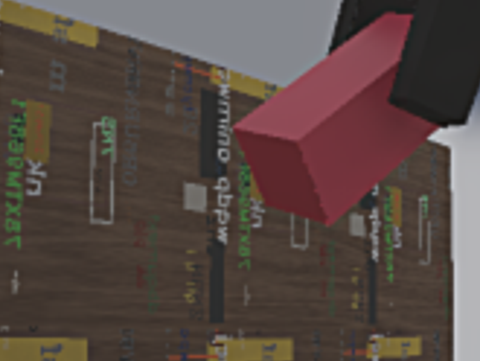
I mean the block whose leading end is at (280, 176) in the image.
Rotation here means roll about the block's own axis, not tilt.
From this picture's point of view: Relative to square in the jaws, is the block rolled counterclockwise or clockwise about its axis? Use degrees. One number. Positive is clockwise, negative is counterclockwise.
14
